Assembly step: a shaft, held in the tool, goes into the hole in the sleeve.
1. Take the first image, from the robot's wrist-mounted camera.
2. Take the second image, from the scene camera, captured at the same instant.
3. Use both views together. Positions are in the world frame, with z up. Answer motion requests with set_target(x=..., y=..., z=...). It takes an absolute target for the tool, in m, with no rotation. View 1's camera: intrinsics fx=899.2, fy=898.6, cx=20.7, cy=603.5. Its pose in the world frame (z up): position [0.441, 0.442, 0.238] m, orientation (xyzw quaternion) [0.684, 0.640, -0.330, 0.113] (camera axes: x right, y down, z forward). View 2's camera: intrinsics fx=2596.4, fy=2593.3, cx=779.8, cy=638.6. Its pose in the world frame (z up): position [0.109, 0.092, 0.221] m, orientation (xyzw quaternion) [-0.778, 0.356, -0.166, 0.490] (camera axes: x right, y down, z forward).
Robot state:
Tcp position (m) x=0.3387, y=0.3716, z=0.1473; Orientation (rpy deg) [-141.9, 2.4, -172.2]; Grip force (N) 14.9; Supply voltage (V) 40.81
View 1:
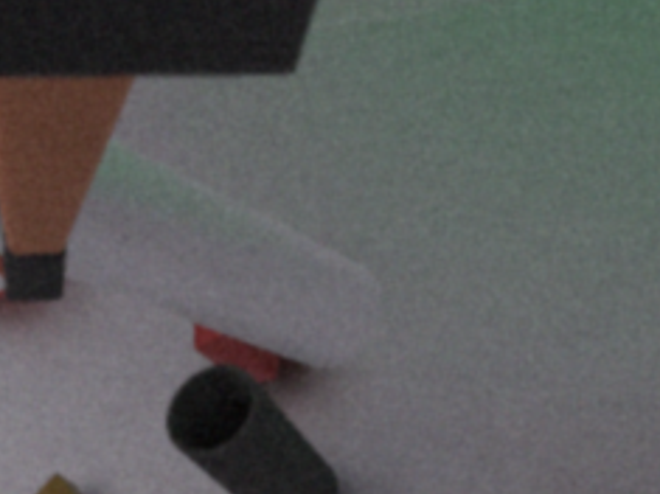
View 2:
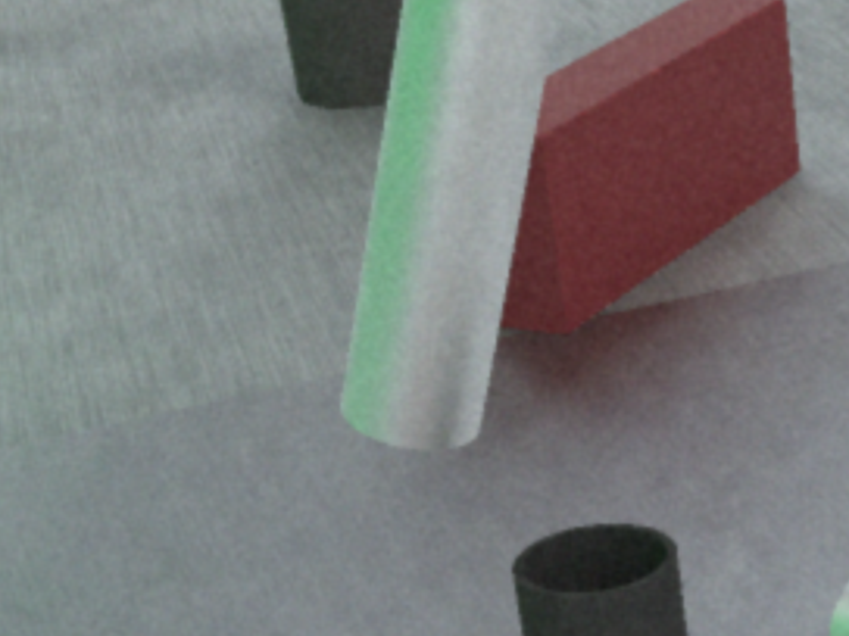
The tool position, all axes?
x=0.3387, y=0.3716, z=0.1473
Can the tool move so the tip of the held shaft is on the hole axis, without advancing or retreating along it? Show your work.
Now at x=0.3387, y=0.3716, z=0.1473
Move by x=0.0029, y=-0.0356, z=0.0000
x: 0.3387 + 0.0029 = 0.3416
y: 0.3716 - 0.0356 = 0.3360
z: 0.1473 + 0.0000 = 0.1473
=> set_target(x=0.3416, y=0.3360, z=0.1473)
